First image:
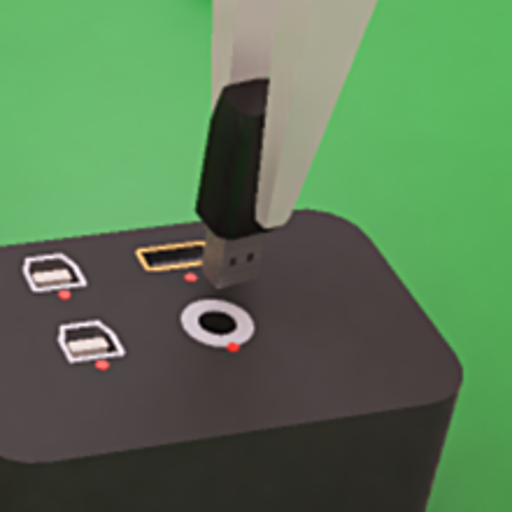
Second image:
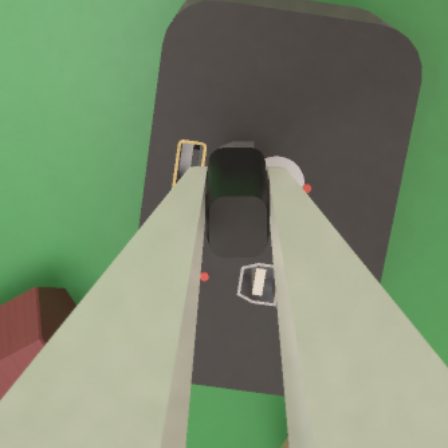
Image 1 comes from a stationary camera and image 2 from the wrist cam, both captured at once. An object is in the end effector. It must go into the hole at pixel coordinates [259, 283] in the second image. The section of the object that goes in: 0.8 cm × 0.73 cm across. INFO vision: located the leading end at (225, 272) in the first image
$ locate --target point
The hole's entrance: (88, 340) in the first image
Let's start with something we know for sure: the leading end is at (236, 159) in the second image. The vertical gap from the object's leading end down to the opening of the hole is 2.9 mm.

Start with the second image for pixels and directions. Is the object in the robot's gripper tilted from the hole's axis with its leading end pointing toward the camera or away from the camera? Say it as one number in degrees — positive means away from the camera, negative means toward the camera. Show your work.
If it were straight, the object would be seen about 17° from end-on
It's seen about 17° from end-on
Its back end leans 17 - 17 = 0°
Answer: 0
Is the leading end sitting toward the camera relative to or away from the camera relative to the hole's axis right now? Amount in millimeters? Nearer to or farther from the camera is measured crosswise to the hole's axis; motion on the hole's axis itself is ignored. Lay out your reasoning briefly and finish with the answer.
The second image: leading end at (236, 159), hole at (259, 283)
The first image: leading end at (225, 272), hole at (88, 340)
Let g be the gap along the axis, d the offset away from the second image's camera, and s the offset to the right in the second image
s ≈ -4.0 mm
In the second image it looks -25.9 mm out along the axis: 0.43 g + 0.9 d + 0.02 s = -25.9
In the first image it looks 15.4 mm out along the axis: 0.77 g - 0.37 d - 0.52 s = 15.4
Solving: g = 2.9 mm, d = -30.1 mm
Answer: Toward, 30.1 mm
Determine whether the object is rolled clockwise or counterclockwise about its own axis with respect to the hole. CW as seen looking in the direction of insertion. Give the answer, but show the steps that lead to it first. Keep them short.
Across its leading end, its midline runs from (219, 159) to (253, 159)
Matched to the hole, that would run from (219, 156) to (253, 161)
So it's rolled about 8° counterclockwise
Answer: Counterclockwise
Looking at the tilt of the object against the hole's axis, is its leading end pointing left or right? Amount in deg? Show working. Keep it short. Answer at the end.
Leading end at (236, 159)
30 mm back along its center line: (237, 210)
If it were straight, that would be at (236, 209)
The difference has a component of 1.3 px right
At about 5.71 px/mm, that's 1.3 / 5.71 = 0.2 mm
Its back end leans asin(0.2 / 30) = 0° that way
Answer: 0 degrees
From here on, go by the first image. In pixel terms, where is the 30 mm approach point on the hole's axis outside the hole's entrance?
(108, 199)
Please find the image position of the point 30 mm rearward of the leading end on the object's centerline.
(251, 133)
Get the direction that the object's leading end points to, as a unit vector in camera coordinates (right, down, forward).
[-0.04, 0.81, 0.59]
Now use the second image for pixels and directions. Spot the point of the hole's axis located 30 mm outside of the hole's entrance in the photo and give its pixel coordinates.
(263, 354)
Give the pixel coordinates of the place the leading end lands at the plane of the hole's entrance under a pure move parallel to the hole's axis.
(236, 155)
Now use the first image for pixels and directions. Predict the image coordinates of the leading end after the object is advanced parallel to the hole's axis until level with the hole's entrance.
(223, 285)
